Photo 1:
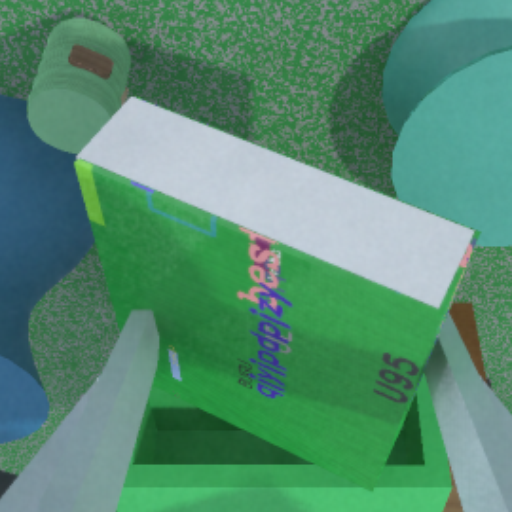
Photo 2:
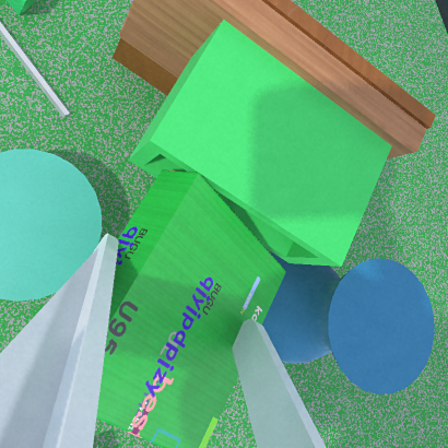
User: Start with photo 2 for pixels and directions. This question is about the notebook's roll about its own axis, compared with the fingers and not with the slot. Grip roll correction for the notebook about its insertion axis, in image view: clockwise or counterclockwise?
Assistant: counterclockwise

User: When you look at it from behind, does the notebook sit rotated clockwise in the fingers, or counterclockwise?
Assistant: clockwise

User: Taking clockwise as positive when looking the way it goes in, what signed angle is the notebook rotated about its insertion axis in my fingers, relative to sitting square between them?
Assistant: 26°

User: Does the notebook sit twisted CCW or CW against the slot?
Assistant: It sits twisted 26° CW.

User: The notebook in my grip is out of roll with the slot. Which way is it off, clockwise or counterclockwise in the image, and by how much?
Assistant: Clockwise, by 26°.

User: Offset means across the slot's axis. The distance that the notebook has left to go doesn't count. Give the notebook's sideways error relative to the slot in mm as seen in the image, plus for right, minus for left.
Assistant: +2.0 mm

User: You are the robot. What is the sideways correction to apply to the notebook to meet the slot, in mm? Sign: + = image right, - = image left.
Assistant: -2.0 mm

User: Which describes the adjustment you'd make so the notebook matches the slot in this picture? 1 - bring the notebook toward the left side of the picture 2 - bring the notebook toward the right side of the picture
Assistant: 1

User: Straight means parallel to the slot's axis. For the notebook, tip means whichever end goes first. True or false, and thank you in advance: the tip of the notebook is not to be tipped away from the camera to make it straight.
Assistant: True

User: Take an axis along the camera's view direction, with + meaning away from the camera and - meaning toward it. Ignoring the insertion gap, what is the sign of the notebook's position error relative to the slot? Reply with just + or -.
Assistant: +

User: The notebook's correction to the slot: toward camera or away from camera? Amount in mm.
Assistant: Toward camera, 5.6 mm.

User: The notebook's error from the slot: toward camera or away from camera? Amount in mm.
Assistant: Away from camera, 5.6 mm.
